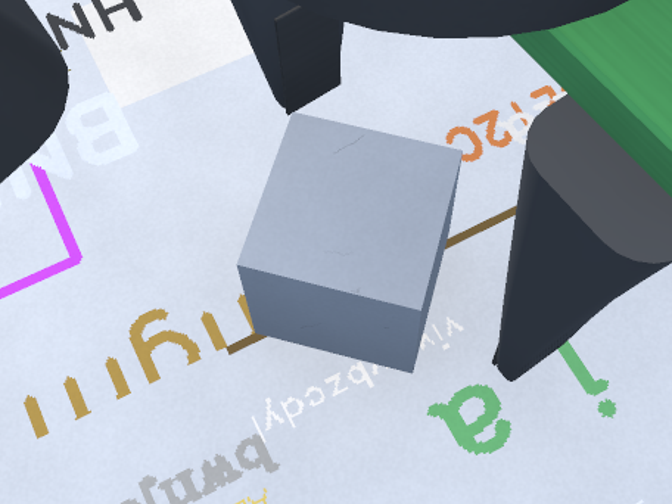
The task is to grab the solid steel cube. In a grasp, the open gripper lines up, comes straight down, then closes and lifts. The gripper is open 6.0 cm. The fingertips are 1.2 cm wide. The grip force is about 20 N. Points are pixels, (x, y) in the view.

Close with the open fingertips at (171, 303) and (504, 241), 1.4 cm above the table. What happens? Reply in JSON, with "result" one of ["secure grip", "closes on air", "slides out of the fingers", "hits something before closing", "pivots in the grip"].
{"result": "secure grip"}
